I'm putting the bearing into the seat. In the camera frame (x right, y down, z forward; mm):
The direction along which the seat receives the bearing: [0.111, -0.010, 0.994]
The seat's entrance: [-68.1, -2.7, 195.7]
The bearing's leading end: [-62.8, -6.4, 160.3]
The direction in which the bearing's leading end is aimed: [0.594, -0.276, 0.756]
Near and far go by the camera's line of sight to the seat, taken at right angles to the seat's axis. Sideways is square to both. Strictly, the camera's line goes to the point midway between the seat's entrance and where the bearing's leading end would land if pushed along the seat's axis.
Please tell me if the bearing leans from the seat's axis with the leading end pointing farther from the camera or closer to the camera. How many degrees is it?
closer, 31.2°
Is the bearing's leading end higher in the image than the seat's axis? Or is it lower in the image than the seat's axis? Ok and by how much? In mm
higher, 4.3 mm
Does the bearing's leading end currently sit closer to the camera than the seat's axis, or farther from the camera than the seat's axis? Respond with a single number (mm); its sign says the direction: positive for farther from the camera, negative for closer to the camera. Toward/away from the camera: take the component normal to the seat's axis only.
-9.0
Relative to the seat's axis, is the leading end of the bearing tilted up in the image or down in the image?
up
